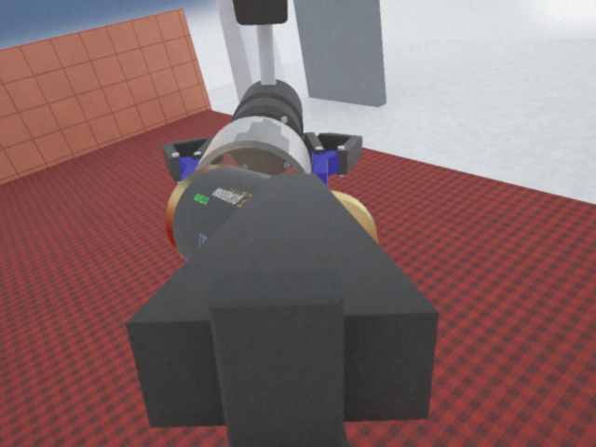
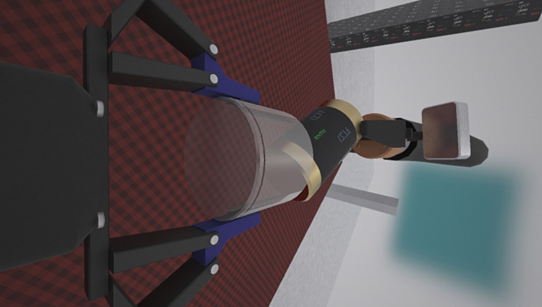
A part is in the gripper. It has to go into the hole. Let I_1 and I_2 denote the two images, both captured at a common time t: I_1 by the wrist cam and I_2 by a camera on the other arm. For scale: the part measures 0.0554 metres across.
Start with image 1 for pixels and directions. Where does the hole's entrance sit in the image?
(251, 201)

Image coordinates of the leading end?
(217, 216)

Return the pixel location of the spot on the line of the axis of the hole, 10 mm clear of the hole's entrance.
(249, 209)

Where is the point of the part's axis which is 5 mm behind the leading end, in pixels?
(220, 218)

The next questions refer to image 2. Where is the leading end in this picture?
(282, 177)

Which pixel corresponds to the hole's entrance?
(272, 157)

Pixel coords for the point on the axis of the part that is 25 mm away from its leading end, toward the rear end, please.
(300, 160)

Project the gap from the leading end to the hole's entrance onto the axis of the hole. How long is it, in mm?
15 mm

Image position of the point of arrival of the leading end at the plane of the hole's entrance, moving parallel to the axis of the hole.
(271, 179)

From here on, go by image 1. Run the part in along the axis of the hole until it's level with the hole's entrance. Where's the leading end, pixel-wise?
(221, 204)

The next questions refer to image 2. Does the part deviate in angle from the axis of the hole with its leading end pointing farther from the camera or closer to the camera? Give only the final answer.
farther

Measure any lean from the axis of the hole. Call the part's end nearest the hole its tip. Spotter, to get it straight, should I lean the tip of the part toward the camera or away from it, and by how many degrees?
Toward the camera, 16°

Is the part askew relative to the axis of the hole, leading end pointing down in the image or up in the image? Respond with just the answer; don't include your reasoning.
down

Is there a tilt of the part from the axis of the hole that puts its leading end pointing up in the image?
no

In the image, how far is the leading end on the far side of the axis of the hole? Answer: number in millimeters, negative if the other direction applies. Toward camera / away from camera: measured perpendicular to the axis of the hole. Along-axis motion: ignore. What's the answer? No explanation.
+3

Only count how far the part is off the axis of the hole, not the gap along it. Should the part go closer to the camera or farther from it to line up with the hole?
Closer
